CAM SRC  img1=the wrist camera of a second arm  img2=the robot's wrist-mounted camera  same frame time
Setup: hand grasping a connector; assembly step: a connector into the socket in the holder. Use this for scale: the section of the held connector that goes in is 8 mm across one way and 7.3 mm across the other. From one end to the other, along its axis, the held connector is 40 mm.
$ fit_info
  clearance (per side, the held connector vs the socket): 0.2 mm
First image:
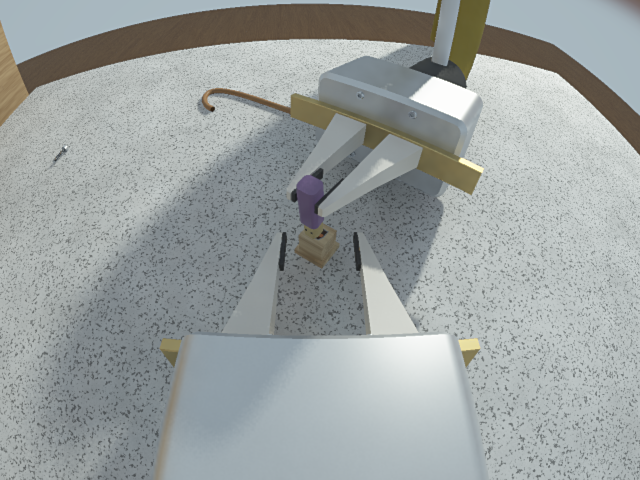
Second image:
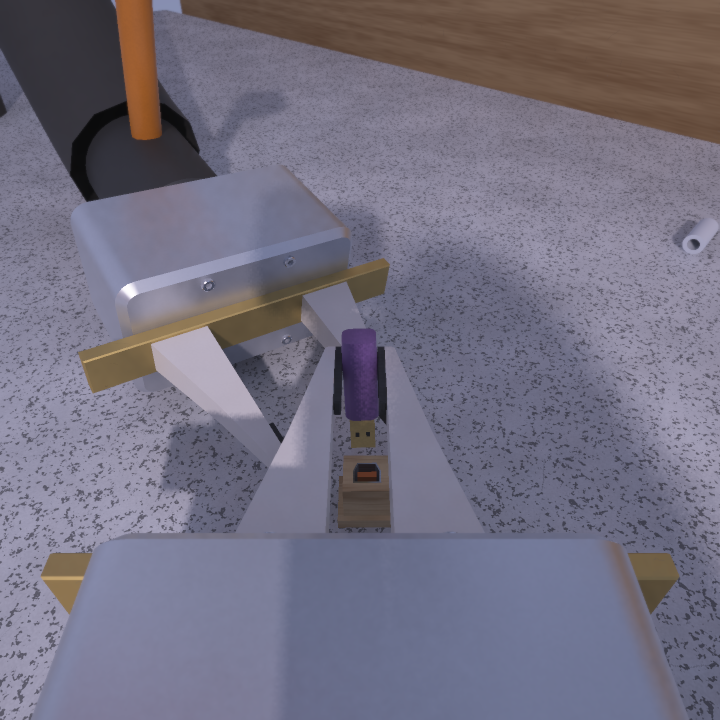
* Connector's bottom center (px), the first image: (313, 232)
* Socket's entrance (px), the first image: (317, 232)
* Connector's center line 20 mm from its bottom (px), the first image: (311, 210)
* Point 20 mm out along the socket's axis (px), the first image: (319, 209)
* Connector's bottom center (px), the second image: (363, 441)
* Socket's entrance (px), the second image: (366, 472)
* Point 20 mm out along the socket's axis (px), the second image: (366, 430)
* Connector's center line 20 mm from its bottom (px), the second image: (361, 391)
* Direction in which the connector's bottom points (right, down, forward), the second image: [0.04, 0.86, 0.51]
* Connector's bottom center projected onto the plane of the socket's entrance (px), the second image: (363, 457)
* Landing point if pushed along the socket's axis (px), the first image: (312, 241)
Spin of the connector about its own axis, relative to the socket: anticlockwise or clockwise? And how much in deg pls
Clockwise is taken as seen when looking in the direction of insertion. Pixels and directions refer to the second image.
0 degrees
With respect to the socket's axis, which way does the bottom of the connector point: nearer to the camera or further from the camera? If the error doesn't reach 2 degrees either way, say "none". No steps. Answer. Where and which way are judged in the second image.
Nearer
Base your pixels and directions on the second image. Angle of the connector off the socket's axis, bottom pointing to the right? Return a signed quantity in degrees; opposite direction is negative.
1
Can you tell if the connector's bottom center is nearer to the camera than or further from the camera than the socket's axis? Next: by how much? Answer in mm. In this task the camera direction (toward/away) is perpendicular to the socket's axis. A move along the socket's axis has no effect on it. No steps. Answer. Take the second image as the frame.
Further, 6.6 mm
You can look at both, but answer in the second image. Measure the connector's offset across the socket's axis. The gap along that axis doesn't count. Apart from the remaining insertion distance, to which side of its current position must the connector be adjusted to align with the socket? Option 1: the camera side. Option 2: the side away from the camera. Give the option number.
1
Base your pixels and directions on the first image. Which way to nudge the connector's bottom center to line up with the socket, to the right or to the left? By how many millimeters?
Right, 2.7 mm
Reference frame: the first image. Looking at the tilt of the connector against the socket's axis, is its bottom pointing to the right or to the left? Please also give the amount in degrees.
Right, 3 degrees
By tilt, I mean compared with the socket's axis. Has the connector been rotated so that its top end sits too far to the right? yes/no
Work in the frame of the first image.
no
